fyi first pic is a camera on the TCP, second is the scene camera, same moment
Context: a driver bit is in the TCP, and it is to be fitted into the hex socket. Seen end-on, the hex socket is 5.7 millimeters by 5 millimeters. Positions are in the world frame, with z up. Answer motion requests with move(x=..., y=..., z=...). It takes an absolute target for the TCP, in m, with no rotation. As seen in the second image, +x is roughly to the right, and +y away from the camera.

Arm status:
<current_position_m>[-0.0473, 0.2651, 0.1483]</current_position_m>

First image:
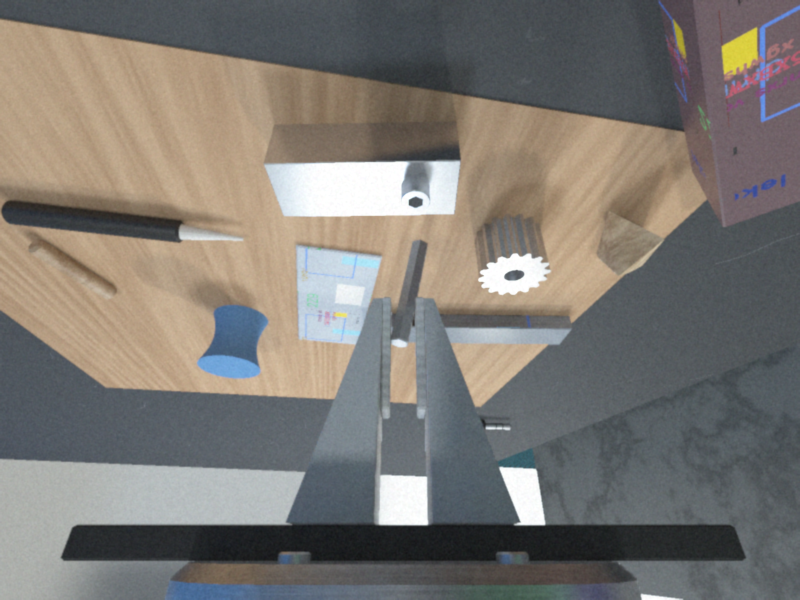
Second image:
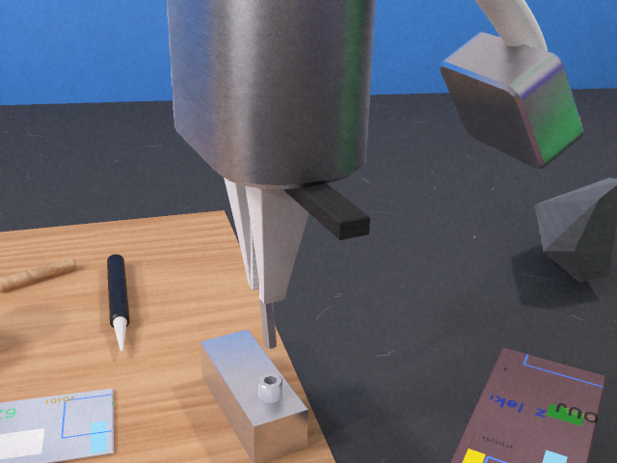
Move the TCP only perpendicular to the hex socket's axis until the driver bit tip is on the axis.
move(x=-0.0473, y=0.2663, z=0.1483)
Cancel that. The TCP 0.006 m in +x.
move(x=-0.0413, y=0.2651, z=0.1483)
